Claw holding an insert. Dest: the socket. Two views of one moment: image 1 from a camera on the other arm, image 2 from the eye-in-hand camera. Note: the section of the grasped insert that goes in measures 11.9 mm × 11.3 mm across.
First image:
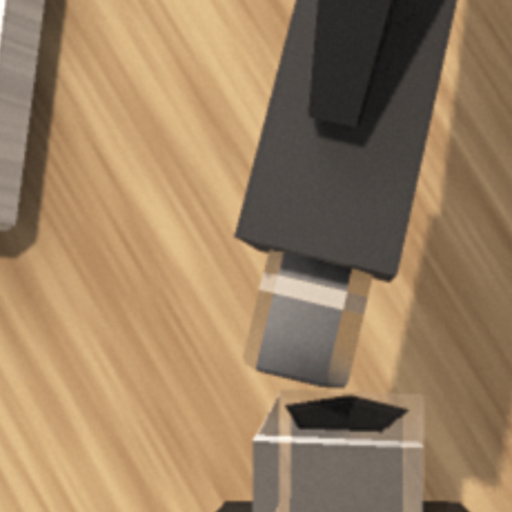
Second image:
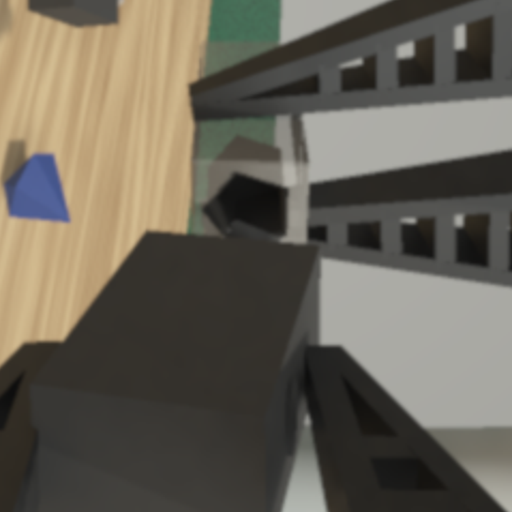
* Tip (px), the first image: (292, 376)
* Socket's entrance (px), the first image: (344, 413)
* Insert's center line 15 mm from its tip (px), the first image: (325, 239)
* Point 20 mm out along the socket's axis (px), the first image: (346, 226)
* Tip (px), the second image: (249, 257)
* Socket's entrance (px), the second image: (248, 211)
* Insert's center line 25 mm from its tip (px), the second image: (211, 338)
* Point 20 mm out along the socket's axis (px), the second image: (250, 296)
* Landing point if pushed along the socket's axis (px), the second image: (249, 242)
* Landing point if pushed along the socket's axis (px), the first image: (292, 411)
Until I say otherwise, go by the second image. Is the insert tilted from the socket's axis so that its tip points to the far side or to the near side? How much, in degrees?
13° to the far side
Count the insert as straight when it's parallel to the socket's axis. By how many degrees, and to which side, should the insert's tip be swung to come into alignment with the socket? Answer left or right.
11 degrees, left
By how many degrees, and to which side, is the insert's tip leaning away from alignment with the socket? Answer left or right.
11 degrees, right
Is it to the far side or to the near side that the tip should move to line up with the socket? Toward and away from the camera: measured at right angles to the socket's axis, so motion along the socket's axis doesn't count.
Near side
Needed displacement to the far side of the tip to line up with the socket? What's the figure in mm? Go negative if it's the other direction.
-5.6
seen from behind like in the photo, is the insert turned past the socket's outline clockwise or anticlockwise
anticlockwise
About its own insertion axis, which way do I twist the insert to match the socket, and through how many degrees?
Clockwise, through 3 degrees.
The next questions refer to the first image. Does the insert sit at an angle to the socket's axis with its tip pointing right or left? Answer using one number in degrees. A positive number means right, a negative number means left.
-13
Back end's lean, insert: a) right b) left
a
